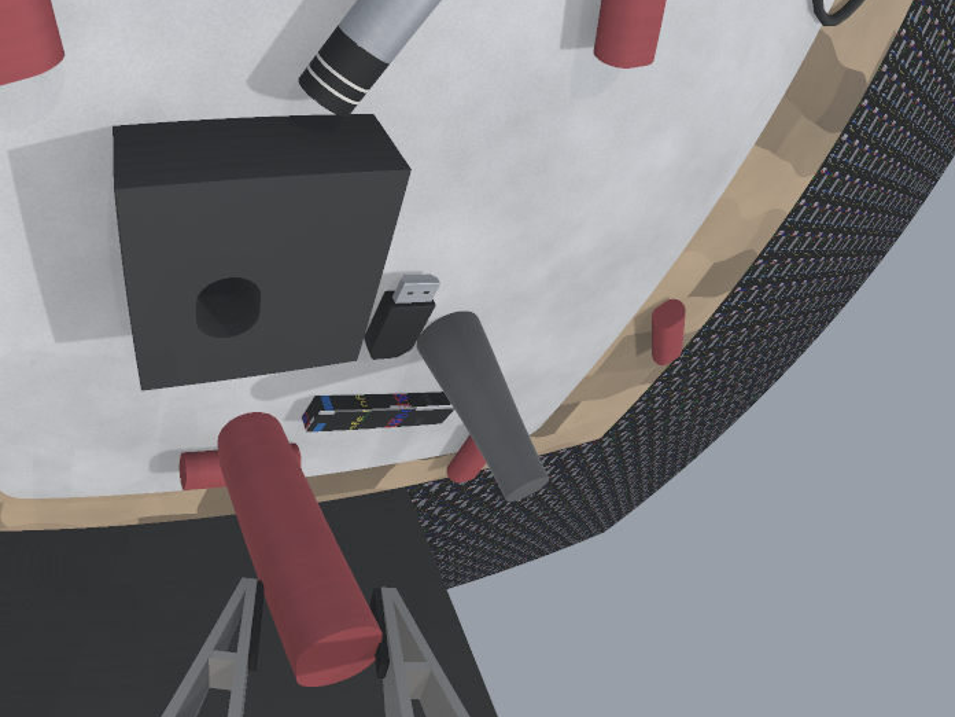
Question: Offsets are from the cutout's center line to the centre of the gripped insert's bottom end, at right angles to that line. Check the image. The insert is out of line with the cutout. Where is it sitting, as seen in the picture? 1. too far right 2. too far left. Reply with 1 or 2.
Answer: 2

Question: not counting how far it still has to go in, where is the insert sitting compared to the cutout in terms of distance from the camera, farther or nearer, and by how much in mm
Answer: nearer, 1.9 mm

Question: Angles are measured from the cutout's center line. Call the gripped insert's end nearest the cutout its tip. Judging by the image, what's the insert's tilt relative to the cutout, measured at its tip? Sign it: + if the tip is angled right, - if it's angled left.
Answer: -5°

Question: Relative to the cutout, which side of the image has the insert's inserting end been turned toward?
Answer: Left

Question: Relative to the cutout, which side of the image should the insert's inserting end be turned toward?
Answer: Right

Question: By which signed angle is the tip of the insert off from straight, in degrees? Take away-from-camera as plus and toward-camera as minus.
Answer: +17°

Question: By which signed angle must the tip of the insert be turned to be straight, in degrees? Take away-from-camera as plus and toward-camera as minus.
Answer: -17°

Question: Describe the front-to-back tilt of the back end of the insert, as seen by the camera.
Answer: Leaning toward the camera
